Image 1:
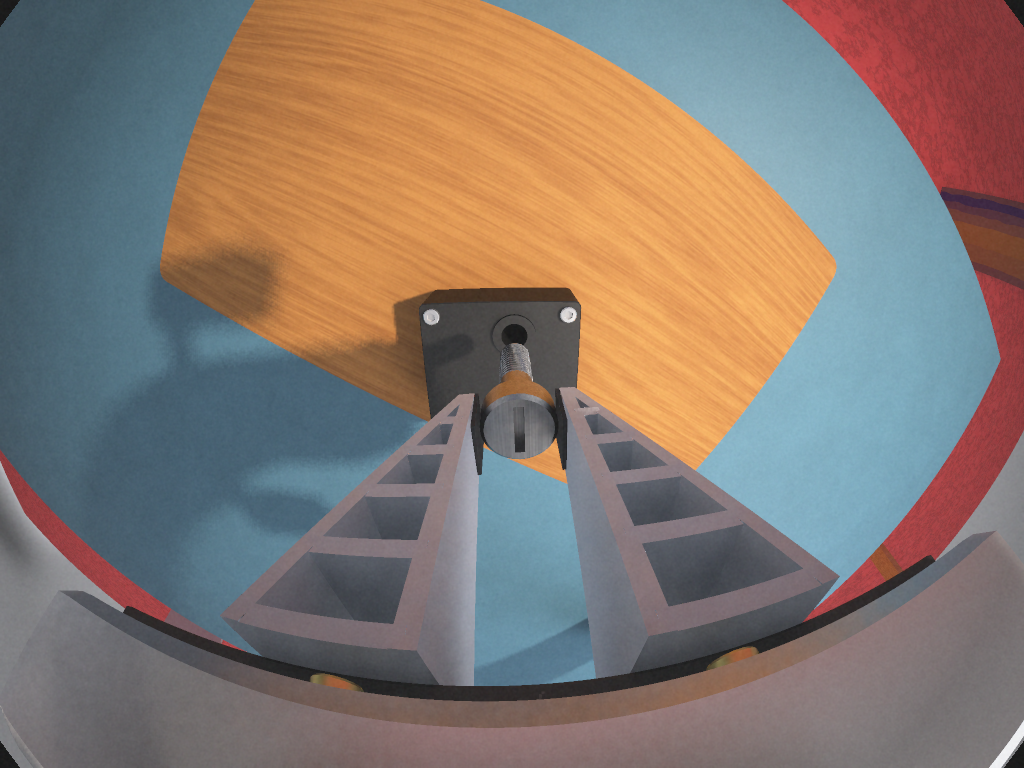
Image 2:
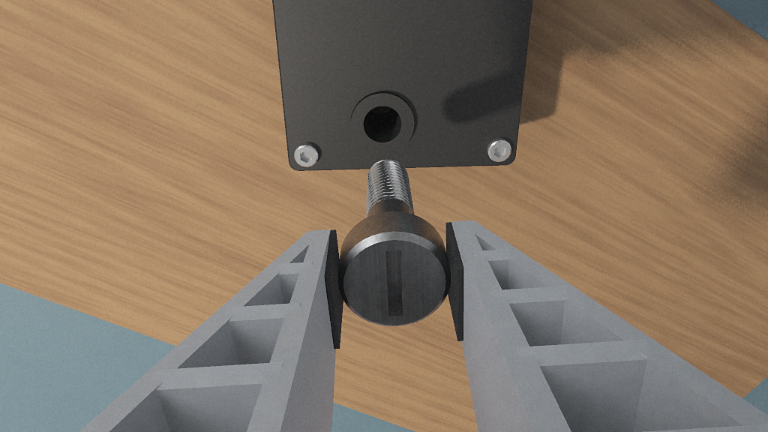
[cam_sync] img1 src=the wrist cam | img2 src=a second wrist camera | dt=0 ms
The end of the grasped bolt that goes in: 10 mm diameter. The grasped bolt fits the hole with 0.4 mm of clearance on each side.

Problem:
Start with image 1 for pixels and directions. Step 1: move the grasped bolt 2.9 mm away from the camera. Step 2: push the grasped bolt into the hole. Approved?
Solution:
Yes. It's already straight, so go ahead.
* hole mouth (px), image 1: (514, 336)
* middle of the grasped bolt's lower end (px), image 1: (514, 355)
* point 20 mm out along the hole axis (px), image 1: (514, 353)
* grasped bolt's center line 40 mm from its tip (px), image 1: (518, 419)
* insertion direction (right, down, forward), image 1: [0.00, -0.43, 0.90]
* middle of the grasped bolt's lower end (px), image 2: (387, 177)
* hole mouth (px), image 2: (382, 124)
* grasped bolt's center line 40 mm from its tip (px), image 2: (393, 267)
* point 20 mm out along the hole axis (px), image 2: (385, 151)
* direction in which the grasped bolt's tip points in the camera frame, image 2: [-0.02, -0.46, 0.89]
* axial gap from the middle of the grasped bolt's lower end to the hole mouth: 29.3 mm
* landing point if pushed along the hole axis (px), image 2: (382, 134)
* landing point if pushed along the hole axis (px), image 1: (514, 329)
